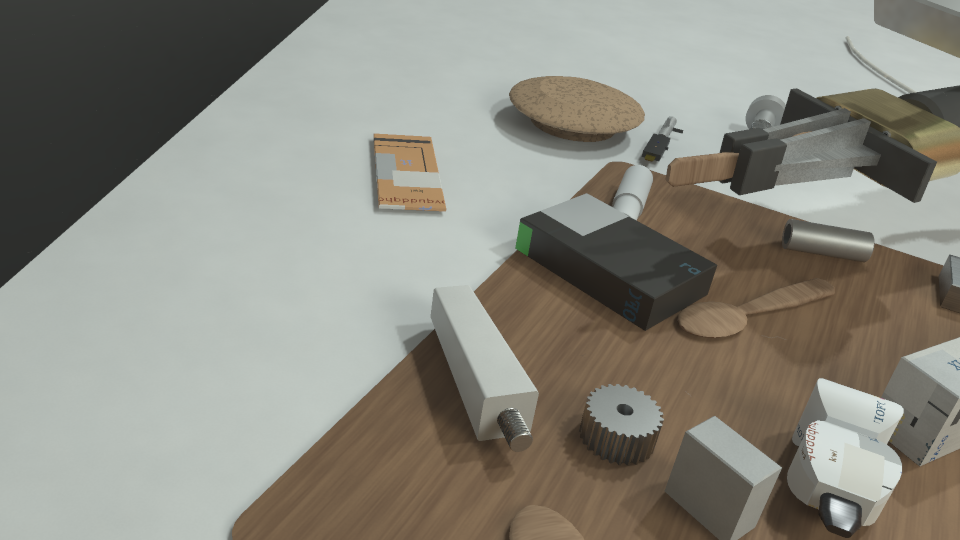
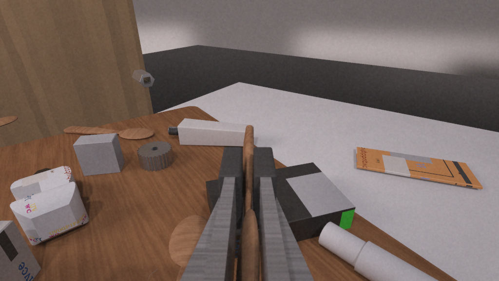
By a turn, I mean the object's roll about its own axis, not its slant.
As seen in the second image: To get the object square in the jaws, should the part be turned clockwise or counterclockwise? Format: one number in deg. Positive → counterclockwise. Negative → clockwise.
+8
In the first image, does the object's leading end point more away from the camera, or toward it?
Toward
